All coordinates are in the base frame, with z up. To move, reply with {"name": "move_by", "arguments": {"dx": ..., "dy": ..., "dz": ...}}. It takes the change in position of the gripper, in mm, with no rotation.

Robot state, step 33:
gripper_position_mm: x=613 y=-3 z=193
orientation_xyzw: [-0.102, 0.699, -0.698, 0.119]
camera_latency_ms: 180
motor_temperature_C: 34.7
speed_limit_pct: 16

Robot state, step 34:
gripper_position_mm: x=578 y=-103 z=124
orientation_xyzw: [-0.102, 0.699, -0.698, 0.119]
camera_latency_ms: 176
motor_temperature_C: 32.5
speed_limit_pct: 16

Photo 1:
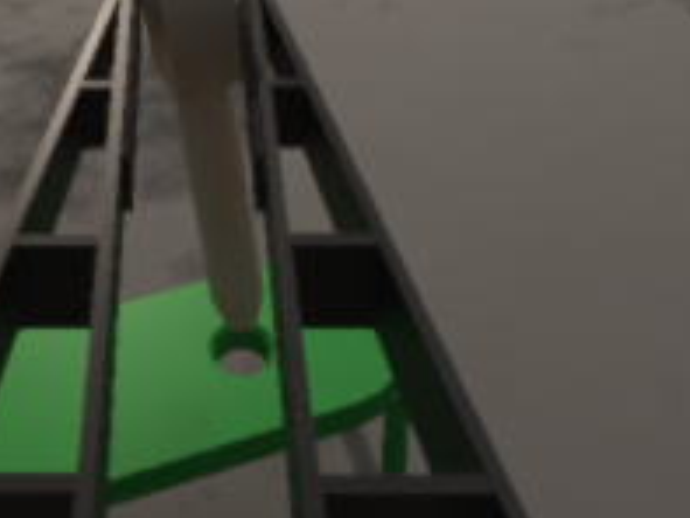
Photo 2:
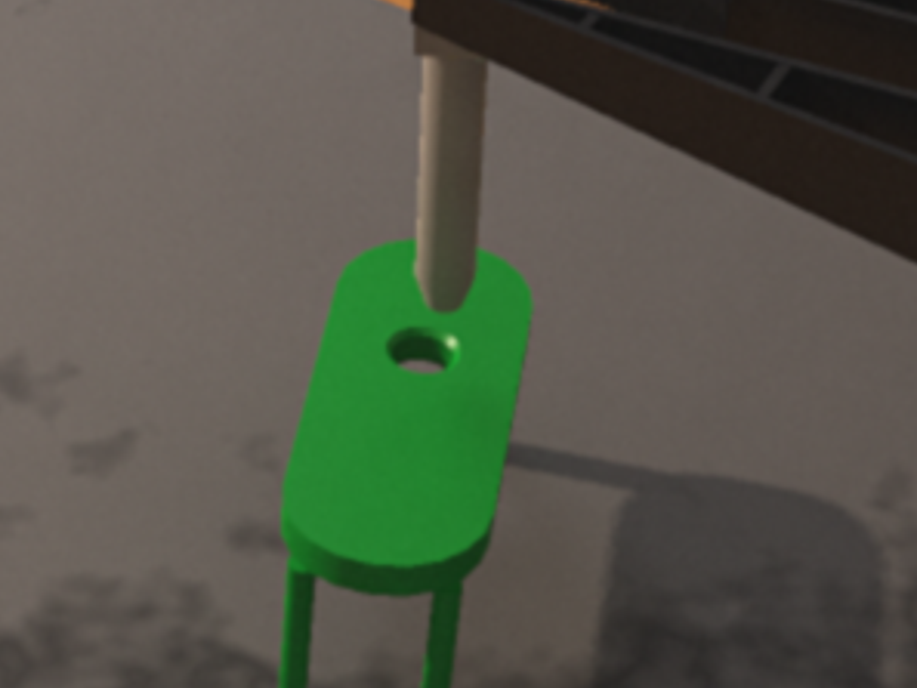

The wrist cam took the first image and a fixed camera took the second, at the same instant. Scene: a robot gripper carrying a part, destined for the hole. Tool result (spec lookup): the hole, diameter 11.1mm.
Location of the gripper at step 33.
x=613 y=-3 z=193
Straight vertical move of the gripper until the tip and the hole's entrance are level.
{"name": "move_by", "arguments": {"dx": 0, "dy": 0, "dz": -12}}
